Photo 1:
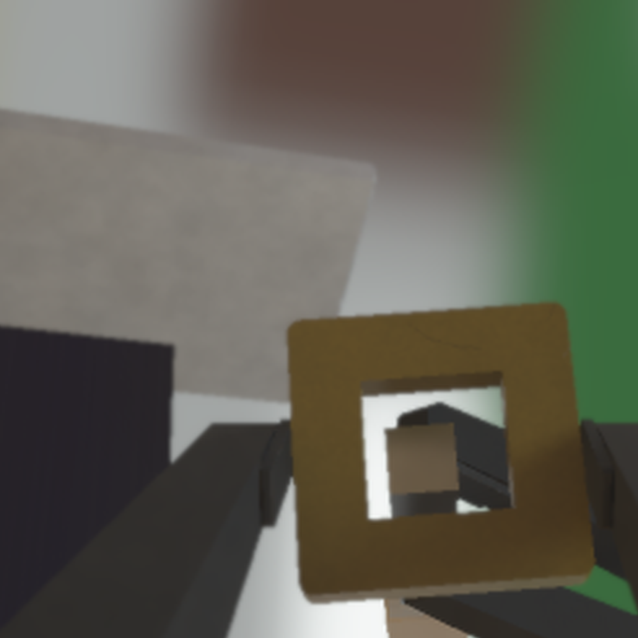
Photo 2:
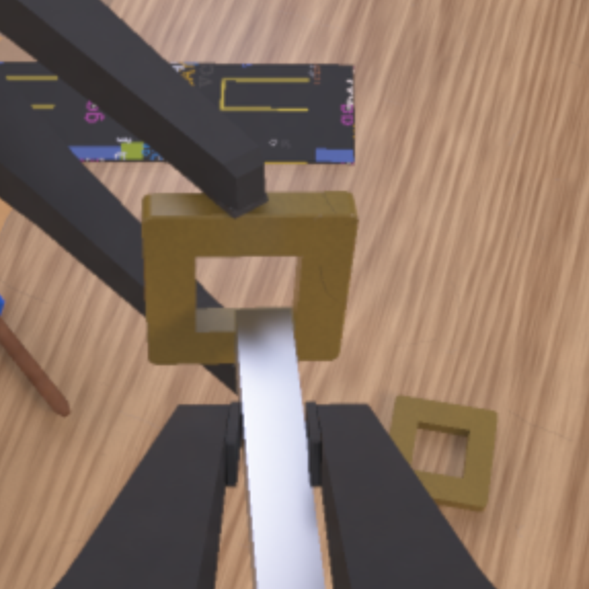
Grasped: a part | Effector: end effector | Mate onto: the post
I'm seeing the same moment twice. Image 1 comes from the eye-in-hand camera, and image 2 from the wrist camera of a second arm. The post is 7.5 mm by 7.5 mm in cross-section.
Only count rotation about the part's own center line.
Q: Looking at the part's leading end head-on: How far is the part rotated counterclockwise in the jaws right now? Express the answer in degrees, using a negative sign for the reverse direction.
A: -4
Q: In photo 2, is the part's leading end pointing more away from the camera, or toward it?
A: toward
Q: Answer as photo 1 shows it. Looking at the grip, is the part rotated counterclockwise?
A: yes
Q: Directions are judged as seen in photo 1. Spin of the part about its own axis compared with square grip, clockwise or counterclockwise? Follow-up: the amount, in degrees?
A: 4° counterclockwise
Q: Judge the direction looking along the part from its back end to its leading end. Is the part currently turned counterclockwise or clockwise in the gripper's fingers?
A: counterclockwise
